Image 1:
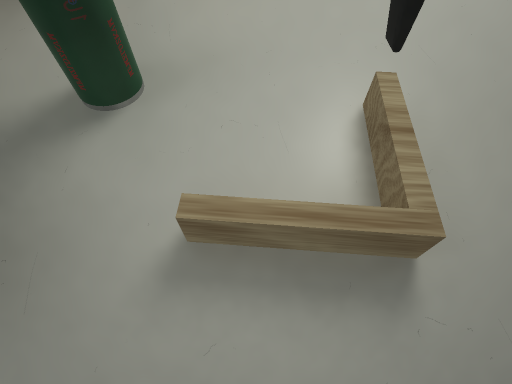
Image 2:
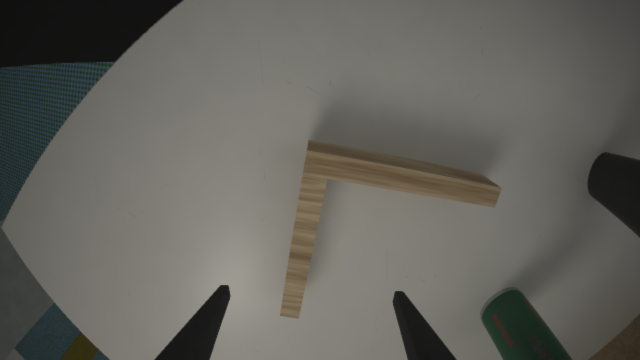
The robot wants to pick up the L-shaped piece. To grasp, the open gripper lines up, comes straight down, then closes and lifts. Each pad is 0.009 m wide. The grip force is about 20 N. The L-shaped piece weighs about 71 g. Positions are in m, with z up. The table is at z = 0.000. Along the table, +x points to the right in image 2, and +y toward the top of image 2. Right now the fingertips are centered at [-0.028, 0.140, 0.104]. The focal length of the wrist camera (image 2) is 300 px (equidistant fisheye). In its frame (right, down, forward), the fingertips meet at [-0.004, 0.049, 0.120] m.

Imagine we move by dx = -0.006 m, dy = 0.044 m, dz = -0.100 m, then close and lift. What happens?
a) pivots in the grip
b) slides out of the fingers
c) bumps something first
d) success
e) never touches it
c
